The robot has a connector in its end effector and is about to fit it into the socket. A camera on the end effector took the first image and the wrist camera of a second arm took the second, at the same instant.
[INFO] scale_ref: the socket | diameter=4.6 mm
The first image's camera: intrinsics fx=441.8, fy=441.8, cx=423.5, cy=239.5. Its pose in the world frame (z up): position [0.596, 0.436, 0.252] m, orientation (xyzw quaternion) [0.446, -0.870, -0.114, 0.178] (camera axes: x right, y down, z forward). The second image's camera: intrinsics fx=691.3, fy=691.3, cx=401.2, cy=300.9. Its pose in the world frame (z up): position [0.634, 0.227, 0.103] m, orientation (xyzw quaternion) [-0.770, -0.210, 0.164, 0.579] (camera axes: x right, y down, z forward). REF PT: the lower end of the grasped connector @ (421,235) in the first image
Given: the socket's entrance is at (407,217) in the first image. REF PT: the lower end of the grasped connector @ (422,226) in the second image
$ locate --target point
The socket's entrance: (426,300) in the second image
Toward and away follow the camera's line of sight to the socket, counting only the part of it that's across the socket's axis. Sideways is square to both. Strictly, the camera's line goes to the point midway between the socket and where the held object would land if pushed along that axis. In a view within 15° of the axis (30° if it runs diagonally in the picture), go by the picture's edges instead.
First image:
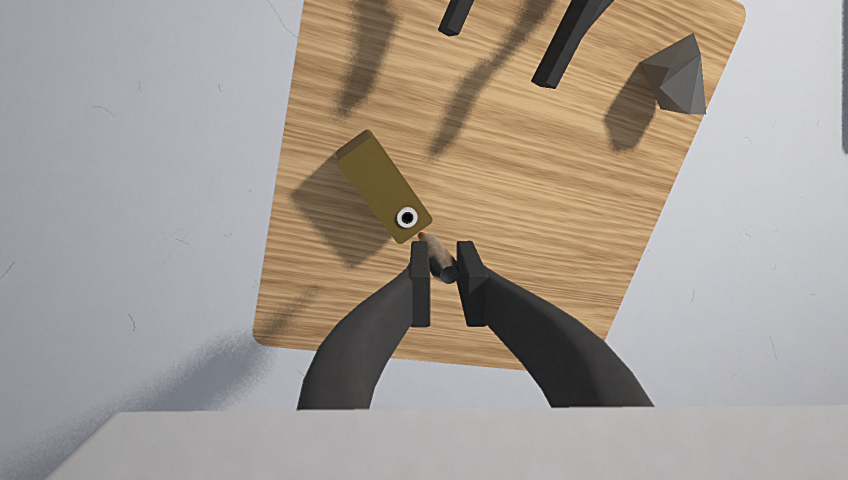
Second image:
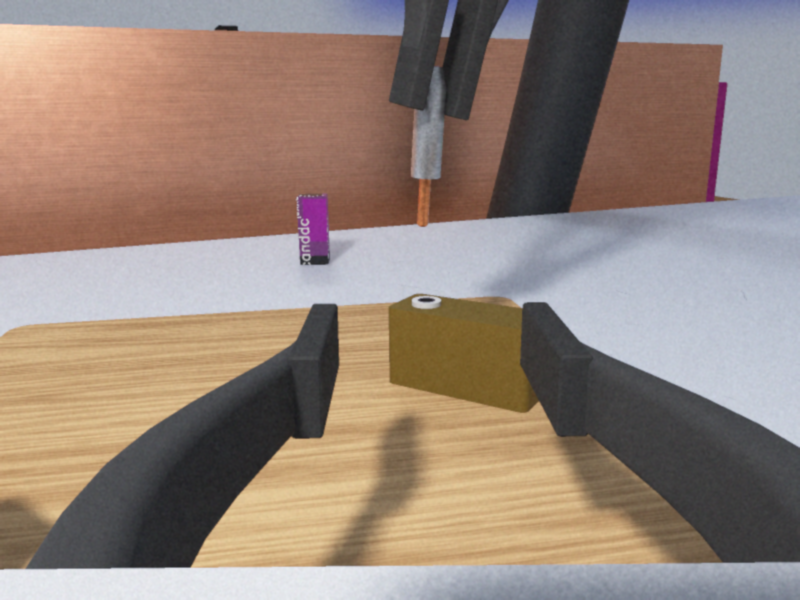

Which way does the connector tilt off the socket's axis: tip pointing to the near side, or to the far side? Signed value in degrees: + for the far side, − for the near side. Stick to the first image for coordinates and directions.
5

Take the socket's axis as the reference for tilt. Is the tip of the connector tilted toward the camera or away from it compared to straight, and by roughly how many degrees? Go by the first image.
Away from the camera, 5°

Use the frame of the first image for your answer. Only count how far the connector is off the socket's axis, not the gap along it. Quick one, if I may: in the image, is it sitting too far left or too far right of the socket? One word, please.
right

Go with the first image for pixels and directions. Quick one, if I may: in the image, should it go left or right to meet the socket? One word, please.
left
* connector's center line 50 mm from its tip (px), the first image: (446,270)
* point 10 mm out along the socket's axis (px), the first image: (410,223)
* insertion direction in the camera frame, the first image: [-0.21, -0.36, 0.91]
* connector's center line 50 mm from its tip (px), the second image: (431,81)
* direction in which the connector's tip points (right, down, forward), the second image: [-0.05, 0.94, 0.35]
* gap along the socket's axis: 28.2 mm
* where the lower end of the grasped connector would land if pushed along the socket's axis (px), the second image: (422,300)
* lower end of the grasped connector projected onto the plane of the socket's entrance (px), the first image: (410,217)

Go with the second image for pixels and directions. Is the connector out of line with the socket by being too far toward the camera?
Yes

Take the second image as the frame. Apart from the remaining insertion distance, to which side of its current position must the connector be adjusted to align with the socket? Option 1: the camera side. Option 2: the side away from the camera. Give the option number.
2

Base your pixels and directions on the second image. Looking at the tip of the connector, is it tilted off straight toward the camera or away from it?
Away

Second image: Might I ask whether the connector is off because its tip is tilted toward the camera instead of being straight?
No
